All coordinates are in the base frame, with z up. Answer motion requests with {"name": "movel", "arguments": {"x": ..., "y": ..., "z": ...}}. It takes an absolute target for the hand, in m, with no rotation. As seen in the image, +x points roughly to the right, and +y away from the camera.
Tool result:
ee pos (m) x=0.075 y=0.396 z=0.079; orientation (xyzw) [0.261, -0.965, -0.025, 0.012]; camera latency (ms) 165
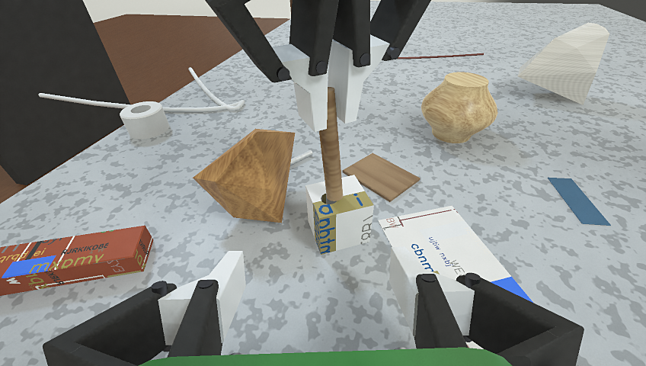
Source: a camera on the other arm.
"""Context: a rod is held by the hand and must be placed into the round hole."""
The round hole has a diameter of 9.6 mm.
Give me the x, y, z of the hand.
x=0.075 y=0.396 z=0.079
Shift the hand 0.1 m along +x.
{"name": "movel", "arguments": {"x": 0.175, "y": 0.396, "z": 0.079}}
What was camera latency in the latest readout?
165 ms
